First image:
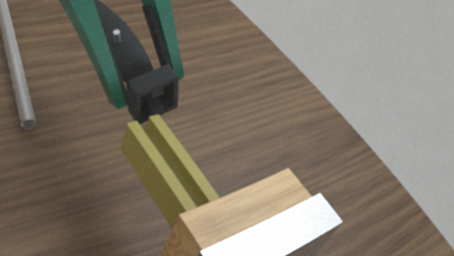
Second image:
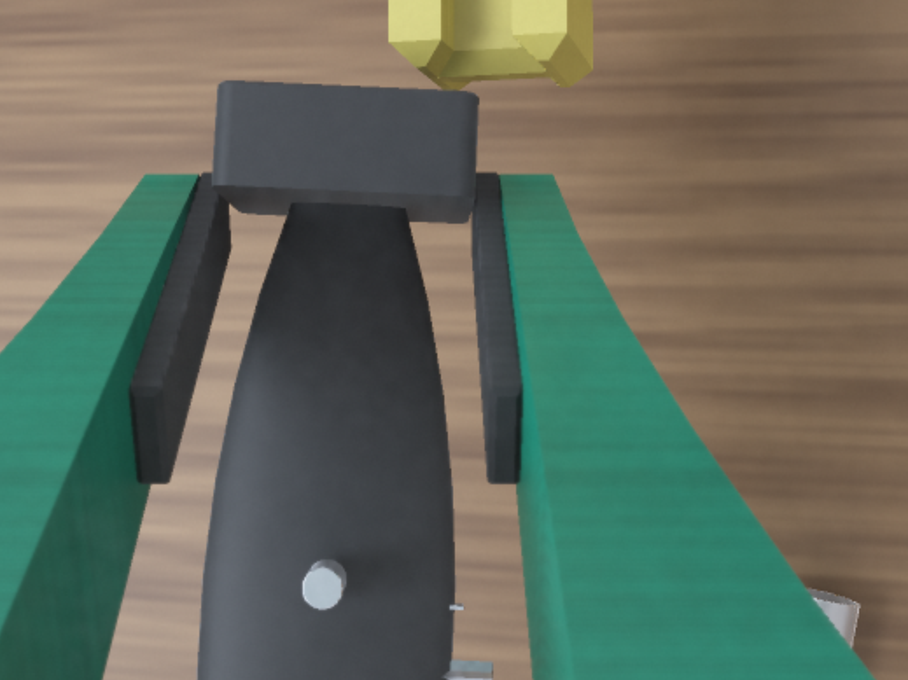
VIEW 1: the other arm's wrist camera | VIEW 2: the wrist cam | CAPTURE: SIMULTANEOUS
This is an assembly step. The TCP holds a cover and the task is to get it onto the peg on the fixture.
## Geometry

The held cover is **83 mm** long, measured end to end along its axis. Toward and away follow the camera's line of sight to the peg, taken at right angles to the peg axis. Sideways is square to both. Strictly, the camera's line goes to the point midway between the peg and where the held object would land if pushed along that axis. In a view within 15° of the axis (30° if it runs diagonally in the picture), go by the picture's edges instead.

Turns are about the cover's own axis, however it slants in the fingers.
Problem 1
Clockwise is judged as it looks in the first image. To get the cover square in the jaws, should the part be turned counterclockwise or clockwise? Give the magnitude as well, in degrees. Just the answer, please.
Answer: 0.0°
